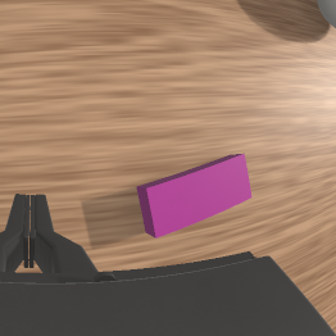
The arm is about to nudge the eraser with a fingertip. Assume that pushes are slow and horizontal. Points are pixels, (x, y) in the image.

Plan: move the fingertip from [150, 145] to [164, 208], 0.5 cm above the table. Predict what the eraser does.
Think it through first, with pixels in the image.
In the image, it goes mostly down.
The center of mass is at [198, 193].
The push's line passes left of the center of mass.
Pushing down, left of the center of mass, turns it counterclockwise.
Answer: It slides, and turns counterclockwise by about 40° (seen from above).
